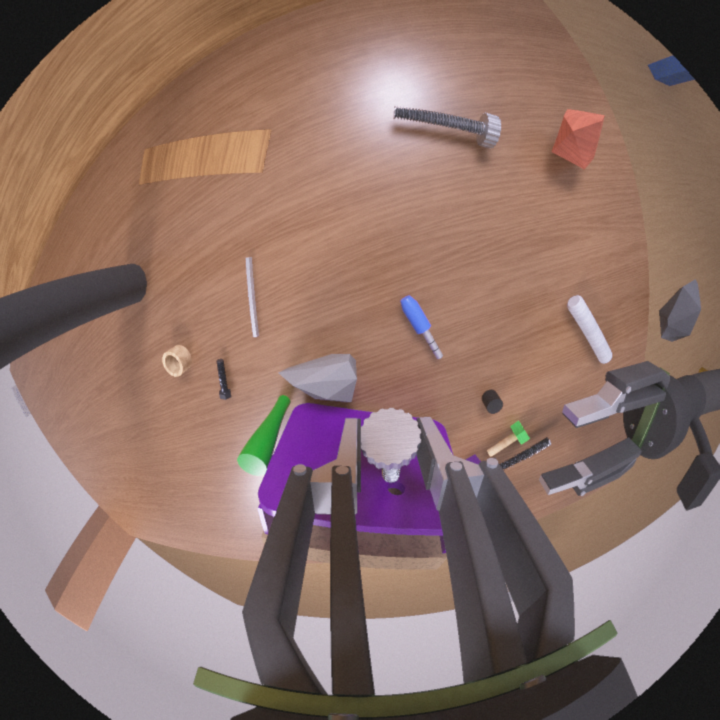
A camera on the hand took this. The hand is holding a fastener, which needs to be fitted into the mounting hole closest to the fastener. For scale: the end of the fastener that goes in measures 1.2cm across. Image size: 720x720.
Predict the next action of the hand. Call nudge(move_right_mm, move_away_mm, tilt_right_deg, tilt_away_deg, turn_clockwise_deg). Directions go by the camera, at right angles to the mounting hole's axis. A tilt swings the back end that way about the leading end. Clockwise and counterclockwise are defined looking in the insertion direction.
nudge(6.6, -7.0, 4, 29, 0)
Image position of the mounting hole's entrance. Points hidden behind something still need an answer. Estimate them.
(396, 488)
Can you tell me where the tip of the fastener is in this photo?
(390, 474)
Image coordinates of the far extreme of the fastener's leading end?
(393, 467)
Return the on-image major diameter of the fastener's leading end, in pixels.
16 px
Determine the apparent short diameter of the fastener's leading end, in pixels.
15 px
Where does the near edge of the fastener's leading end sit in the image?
(388, 482)
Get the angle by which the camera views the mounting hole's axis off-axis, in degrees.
40 deg
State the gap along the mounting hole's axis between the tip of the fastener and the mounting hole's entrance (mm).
4.2 mm
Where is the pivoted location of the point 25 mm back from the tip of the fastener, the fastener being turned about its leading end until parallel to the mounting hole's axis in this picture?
(398, 450)
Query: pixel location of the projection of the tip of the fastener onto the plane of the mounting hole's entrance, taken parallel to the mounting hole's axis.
(389, 478)
